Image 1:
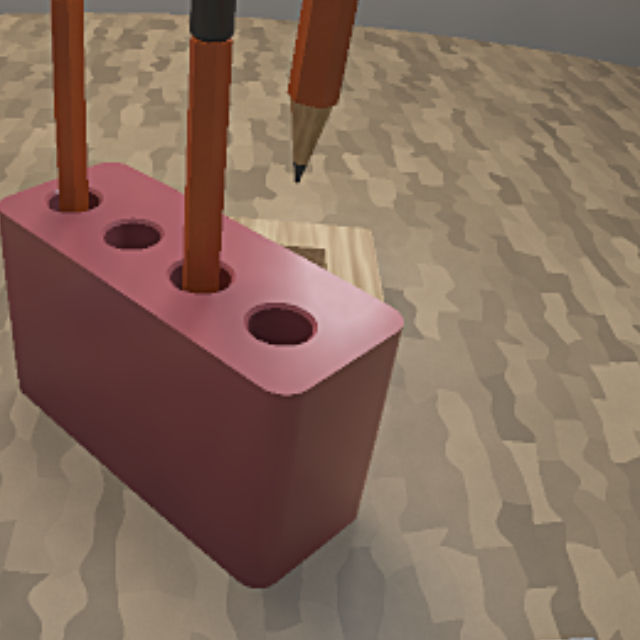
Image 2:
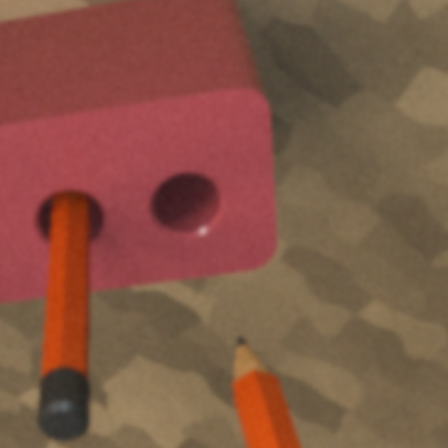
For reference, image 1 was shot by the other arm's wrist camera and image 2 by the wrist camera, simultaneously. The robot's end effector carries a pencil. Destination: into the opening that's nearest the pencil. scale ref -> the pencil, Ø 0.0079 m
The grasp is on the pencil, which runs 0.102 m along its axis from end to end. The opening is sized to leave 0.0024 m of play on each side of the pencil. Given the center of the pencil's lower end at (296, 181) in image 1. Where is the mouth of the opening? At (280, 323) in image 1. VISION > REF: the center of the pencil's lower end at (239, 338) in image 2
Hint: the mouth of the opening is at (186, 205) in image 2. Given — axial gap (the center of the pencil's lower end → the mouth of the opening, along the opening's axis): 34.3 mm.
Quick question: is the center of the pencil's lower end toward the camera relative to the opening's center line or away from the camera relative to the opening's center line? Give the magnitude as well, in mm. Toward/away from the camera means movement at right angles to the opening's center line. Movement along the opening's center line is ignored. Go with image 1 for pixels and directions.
Toward, 9.2 mm
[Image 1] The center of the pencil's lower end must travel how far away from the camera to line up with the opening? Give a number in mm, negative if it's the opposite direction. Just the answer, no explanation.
9.2
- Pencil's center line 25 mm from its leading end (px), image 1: (324, 33)
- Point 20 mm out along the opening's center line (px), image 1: (291, 232)
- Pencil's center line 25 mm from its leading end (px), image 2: (268, 431)
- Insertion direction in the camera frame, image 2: [0.06, -0.62, 0.79]
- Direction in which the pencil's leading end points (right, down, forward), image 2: [0.00, -0.58, 0.81]
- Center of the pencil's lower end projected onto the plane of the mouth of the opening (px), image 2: (220, 233)
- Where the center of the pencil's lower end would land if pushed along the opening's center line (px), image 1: (277, 352)
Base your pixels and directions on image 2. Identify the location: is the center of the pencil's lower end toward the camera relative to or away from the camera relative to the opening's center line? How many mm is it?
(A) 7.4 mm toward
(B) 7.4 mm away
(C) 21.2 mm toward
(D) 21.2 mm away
B
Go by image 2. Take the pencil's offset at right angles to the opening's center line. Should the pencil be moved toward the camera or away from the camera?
toward the camera
